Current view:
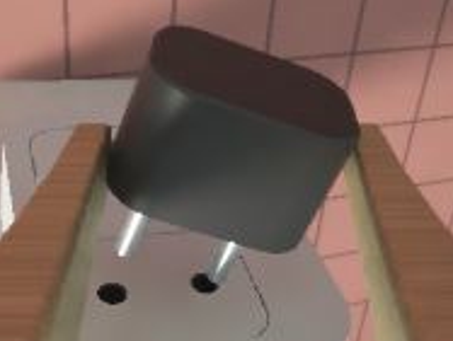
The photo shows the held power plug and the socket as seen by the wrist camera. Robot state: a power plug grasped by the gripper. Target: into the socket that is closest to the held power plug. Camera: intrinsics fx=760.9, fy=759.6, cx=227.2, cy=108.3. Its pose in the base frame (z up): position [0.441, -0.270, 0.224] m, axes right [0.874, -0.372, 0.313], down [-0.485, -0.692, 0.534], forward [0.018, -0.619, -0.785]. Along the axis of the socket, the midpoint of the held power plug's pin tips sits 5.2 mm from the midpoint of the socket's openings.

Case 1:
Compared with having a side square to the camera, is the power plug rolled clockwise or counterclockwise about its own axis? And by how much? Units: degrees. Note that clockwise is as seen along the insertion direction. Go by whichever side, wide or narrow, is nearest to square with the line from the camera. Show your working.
Across its tip, its midline runs from [114, 248] to [225, 280]
Square to the camera, that would run from [118, 239] to [223, 290]
So it's rolled about 14° counterclockwise
Answer: counterclockwise, 14°
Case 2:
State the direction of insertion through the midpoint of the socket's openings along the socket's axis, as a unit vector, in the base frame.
[-0.55, -0.83, 0.00]
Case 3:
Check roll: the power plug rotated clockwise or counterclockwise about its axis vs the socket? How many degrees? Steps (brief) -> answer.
Across its tip, its midline runs from [114, 248] to [225, 280]
Matched to the socket, that would run from [115, 261] to [222, 267]
So it's rolled about 18° clockwise
Answer: clockwise, 18°
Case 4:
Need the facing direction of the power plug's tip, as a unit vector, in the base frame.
[-0.71, -0.71, -0.05]
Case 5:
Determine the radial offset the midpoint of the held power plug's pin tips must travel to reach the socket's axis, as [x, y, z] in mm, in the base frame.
[-1.6, 1.0, 0.9]
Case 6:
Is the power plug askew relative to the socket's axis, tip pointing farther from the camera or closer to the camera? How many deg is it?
closer, 1°
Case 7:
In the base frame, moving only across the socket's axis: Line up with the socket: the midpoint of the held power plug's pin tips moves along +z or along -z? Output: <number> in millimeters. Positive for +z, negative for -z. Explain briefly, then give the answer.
Move right ≈ -1.4 mm, along [0.78, -0.51, 0.37]
Move farther from the camera ≈ -1.5 mm, along [0.31, -0.20, -0.93]
z: -1.4 × 0.37 + -1.5 × -0.93 = 0.9 mm
Answer: 0.9
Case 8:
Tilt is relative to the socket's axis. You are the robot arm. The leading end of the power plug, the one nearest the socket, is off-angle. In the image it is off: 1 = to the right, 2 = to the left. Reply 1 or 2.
2
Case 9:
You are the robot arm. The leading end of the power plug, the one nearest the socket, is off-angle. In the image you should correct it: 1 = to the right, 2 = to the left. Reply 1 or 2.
1
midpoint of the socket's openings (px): [159, 288]
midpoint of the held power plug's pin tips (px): [170, 264]
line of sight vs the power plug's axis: 50°
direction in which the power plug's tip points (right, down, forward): [-0.37, 0.80, 0.47]
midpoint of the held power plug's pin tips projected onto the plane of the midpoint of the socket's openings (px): [167, 283]
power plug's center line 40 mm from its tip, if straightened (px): [202, 91]
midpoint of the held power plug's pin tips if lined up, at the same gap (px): [162, 268]
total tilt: 12°
